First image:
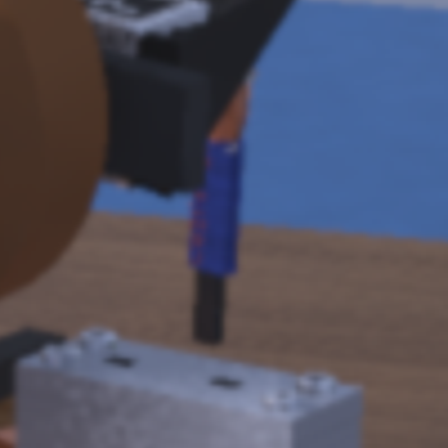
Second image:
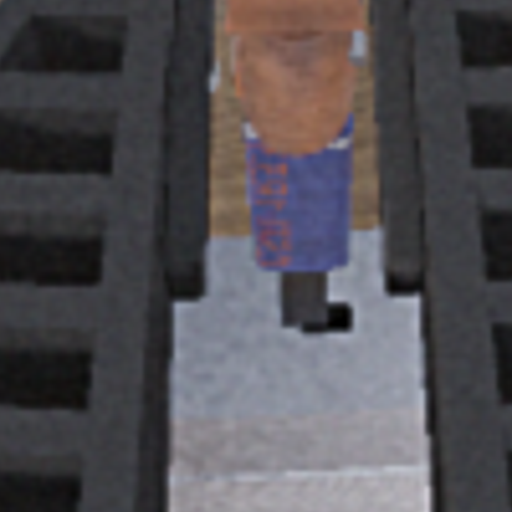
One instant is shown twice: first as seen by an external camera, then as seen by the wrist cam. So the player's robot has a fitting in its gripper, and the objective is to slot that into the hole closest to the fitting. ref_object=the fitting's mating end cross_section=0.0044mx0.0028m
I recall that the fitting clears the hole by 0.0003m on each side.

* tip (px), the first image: (207, 341)
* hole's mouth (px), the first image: (225, 383)
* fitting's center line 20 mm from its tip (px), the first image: (214, 225)
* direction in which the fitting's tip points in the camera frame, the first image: [-0.06, 0.92, 0.39]
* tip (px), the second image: (304, 314)
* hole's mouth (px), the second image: (325, 318)
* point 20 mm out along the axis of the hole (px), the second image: (305, 218)
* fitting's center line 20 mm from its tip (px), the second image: (301, 216)
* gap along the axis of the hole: 7.6 mm
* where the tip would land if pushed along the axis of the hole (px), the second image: (312, 348)
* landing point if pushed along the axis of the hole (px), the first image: (206, 386)

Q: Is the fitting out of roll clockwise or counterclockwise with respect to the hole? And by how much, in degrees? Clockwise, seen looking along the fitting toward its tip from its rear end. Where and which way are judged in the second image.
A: Can't tell exactly from this view: probably between 28° clockwise and 4° counterclockwise. I'd look again from closer, or from another side.

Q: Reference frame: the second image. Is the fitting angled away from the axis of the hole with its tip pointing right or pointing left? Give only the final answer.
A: left

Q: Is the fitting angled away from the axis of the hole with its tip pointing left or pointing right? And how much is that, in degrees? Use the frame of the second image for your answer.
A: left, 5°

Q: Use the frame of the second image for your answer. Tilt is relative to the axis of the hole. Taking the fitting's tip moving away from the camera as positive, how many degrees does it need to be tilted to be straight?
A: -3°

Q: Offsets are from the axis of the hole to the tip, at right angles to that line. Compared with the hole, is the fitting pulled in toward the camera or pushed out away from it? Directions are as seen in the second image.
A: Pulled in

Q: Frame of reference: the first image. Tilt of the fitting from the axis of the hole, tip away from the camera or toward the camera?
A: away
